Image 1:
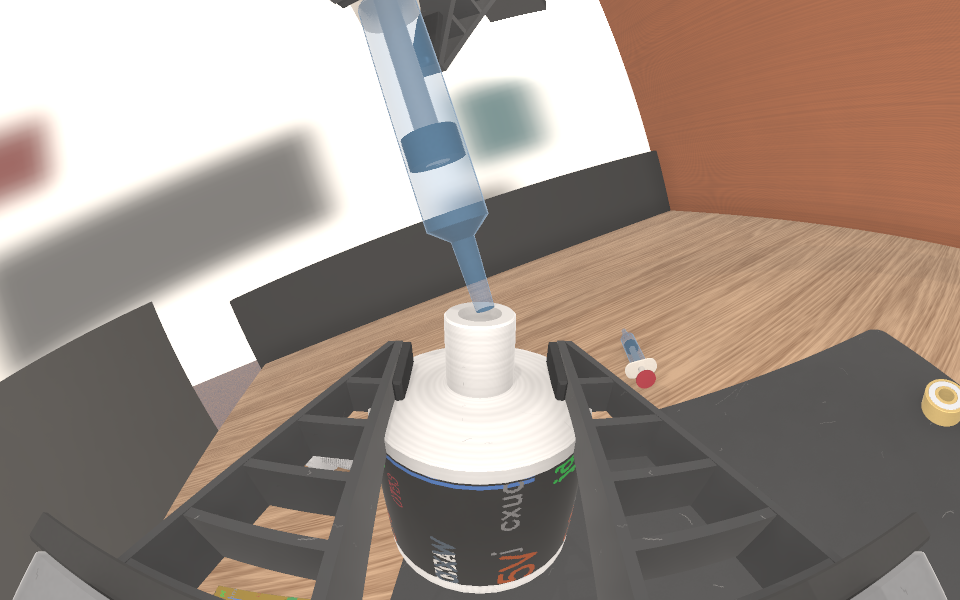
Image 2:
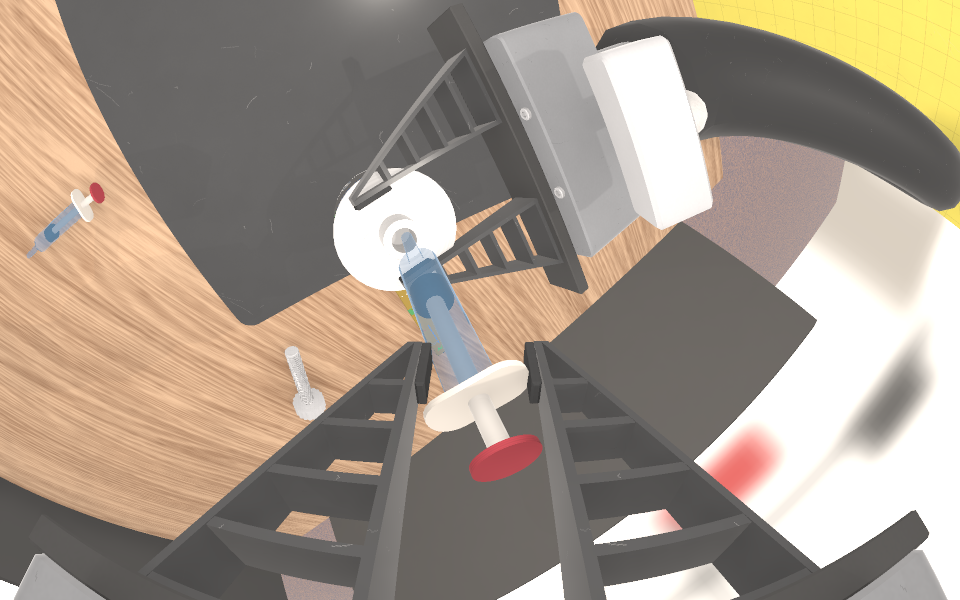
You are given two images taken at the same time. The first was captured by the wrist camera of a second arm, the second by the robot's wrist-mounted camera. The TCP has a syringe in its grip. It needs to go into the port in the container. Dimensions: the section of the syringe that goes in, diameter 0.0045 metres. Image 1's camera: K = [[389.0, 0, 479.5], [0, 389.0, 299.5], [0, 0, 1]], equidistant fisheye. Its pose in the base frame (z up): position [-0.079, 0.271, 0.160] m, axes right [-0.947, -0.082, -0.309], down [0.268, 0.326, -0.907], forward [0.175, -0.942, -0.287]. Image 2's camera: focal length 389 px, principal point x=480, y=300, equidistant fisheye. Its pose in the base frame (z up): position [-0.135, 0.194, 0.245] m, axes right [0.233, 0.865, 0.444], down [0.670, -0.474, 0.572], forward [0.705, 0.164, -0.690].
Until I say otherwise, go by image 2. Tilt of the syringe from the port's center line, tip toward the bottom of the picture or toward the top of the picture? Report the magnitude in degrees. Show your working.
Tip at x=406, y=236
50 mm back along its center line: x=453, y=345
If it were straight, that would be at x=449, y=281
The difference has a component of 68.8 px toward the bottom of the picture
At about 4.22 px/mm, that's 68.8 / 4.22 = 16.3 mm
Its back end leans asin(16.3 / 50) = 19° that way, so its tip points toward the top of the picture
Answer: up, 19 deg

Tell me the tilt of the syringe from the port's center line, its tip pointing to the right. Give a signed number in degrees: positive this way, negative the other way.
-2

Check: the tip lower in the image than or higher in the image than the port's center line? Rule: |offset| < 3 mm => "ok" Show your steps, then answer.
Tip at x=406, y=236, port at x=404, y=240
Gap along the axis ≈ 1.2 mm
Pushed straight in, it lands at x=405, y=236
Its miss has a component of 4.2 px toward the top of the picture
Scale that way ≈ 2.97 px/mm
Offset = 4.2 / 2.97 = 1.4 mm
Answer: ok

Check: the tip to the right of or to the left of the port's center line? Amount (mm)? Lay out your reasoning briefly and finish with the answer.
Tip at x=406, y=236, port at x=404, y=240
Gap along the axis ≈ 1.2 mm
Pushed straight in, it lands at x=405, y=236
Its miss has a component of 1.6 px to the right
Scale that way ≈ 2.99 px/mm
Offset = 1.6 / 2.99 = 0.5 mm
Answer: right, 0.5 mm
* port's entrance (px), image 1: x=479, y=313
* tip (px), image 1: x=485, y=309
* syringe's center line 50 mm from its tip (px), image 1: x=405, y=61
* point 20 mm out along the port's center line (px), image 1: x=479, y=207
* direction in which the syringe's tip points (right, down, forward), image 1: [0.30, 0.93, 0.19]
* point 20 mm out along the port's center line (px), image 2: x=416, y=254
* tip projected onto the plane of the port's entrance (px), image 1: x=485, y=315

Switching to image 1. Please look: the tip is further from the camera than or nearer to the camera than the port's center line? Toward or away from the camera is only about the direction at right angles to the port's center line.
nearer

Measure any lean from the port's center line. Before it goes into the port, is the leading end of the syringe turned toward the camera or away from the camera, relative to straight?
toward

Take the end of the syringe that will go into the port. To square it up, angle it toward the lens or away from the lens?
Away from the lens
